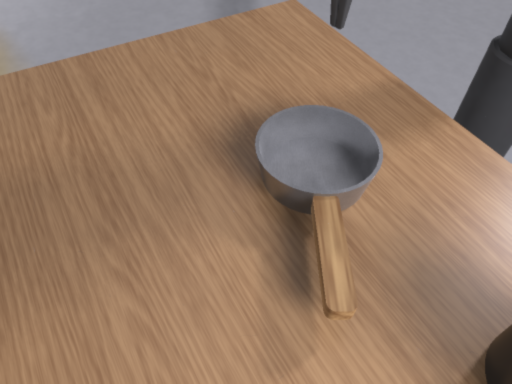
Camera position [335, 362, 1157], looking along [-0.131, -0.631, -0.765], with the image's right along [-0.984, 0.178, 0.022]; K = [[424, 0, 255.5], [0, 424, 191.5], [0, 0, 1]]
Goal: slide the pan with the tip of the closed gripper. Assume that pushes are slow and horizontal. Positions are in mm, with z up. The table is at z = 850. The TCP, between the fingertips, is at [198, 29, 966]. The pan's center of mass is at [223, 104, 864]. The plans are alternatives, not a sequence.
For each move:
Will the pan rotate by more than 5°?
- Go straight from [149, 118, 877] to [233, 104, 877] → No.
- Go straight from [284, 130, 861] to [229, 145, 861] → Yes.
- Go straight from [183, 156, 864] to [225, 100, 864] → No.
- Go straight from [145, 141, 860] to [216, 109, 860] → No.
